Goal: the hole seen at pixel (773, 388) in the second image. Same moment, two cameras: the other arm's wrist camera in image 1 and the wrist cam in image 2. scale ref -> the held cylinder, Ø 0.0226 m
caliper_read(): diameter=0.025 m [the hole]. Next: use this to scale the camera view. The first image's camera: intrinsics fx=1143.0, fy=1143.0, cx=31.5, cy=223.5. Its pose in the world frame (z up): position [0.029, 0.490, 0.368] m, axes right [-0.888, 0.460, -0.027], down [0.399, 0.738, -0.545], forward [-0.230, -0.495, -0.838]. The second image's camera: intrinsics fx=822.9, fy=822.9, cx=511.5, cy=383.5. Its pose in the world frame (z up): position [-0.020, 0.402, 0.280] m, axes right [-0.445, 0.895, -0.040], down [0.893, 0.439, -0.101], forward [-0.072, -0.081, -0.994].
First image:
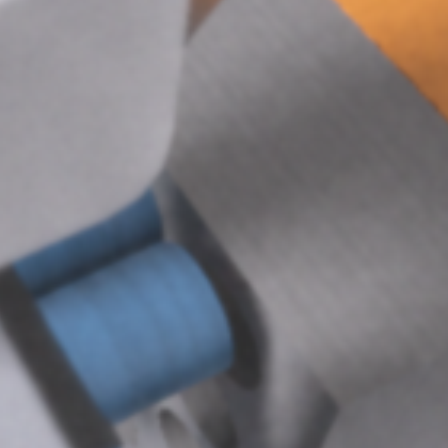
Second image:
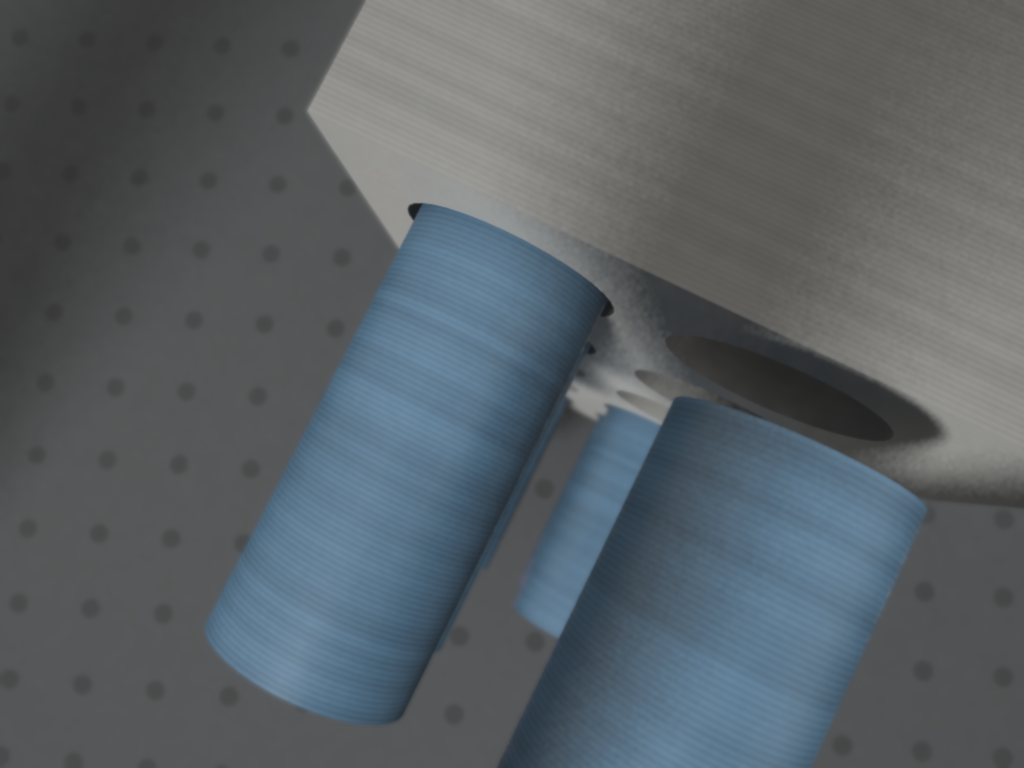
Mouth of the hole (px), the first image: [220, 324]
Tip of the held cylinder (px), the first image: [193, 305]
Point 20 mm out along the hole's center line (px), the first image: [119, 374]
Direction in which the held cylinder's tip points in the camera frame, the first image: [0.89, -0.40, 0.23]
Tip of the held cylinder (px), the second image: [792, 454]
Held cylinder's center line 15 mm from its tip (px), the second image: [719, 610]
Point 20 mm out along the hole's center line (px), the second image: [692, 559]
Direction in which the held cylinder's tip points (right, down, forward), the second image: [0.44, -0.89, 0.07]
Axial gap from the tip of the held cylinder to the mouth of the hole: 8 mm
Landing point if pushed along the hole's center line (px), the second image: [828, 377]
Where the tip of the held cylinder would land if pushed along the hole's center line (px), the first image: [233, 285]
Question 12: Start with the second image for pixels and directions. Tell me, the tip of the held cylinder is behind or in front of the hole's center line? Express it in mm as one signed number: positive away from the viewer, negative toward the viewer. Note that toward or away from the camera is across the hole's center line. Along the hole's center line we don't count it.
-14
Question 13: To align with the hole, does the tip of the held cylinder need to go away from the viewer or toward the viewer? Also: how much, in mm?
14 mm away
